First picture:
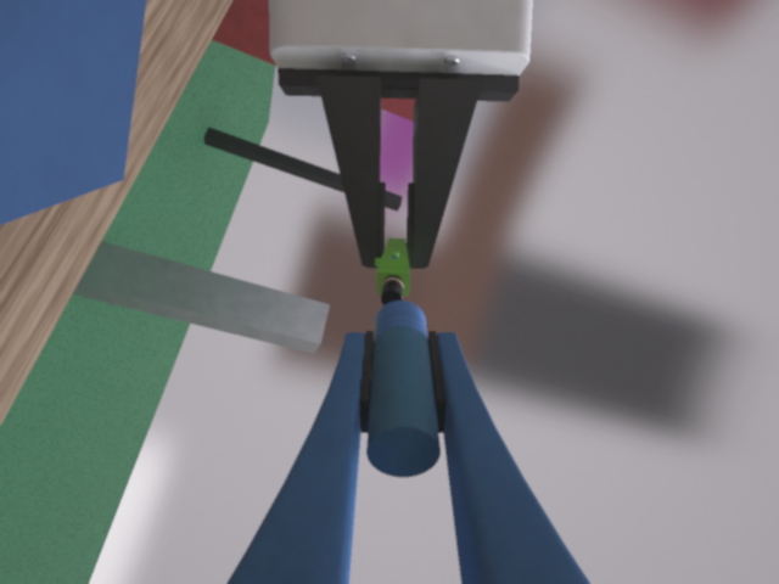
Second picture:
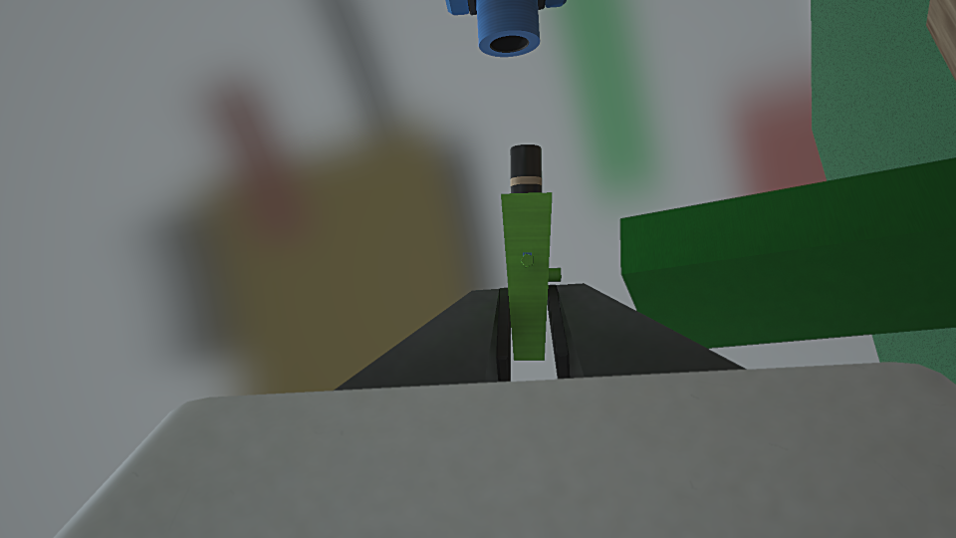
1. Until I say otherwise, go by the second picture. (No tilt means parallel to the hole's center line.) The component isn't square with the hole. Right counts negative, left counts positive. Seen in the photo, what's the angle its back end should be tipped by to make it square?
-2°
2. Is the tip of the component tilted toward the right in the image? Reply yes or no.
yes
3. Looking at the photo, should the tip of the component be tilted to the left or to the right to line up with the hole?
To the left.
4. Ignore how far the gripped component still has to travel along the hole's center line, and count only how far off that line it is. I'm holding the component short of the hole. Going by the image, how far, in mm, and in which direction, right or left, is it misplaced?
2 mm, right
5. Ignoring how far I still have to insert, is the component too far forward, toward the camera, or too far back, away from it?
It's too far back.
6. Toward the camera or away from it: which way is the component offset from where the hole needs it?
Away
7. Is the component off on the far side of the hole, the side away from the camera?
Yes
